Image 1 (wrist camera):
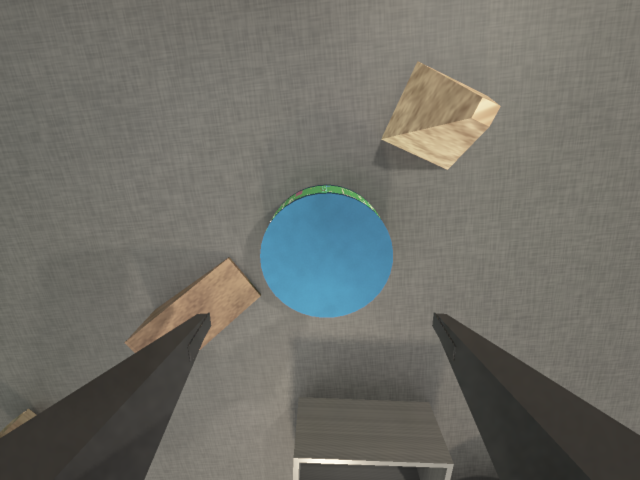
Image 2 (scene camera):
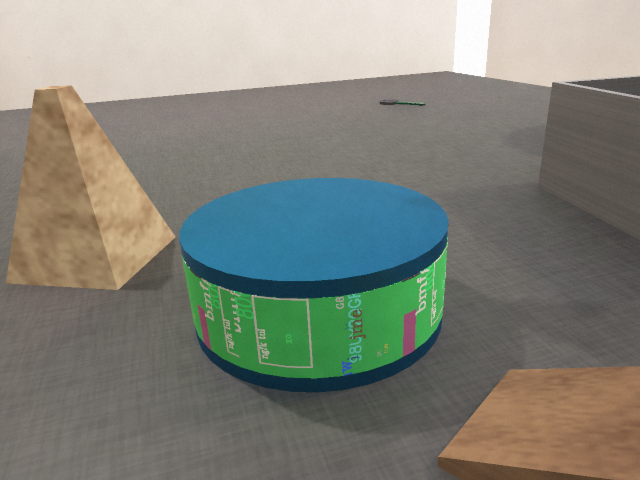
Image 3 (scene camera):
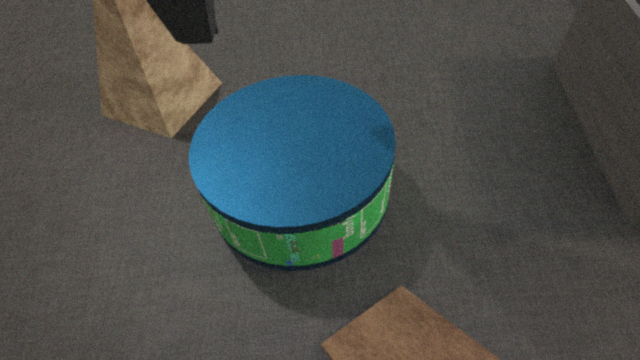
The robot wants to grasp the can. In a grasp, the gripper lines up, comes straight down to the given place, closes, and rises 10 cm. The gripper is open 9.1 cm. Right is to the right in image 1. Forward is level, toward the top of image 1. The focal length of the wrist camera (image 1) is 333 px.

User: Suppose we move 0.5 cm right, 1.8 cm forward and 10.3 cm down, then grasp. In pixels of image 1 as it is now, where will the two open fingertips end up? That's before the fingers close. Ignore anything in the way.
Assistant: [261, 215] and [394, 215]

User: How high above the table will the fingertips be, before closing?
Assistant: 1.1 cm

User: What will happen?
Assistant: It's held firmly, and lifts cleanly.

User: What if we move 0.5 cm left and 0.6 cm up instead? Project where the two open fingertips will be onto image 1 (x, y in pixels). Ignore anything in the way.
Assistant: [193, 326] and [426, 326]

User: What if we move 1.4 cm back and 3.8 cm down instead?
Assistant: [235, 304] and [407, 304]
